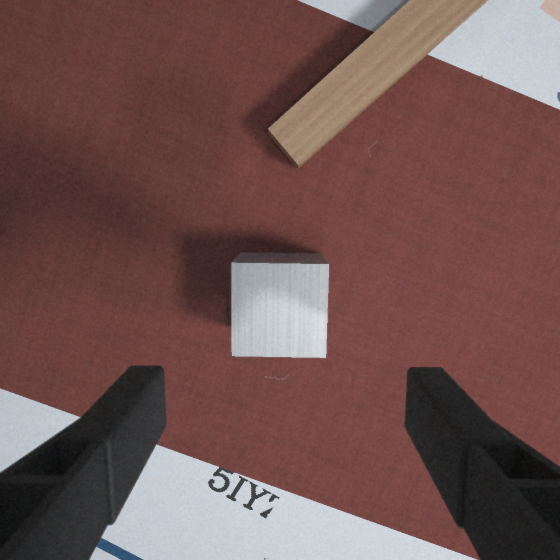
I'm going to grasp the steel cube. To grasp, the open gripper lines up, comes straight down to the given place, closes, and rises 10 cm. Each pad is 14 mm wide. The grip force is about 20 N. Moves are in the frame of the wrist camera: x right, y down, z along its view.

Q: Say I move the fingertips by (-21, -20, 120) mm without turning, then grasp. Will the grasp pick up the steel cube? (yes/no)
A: no

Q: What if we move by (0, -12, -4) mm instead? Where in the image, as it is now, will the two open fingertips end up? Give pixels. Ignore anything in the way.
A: (161, 351) and (410, 352)
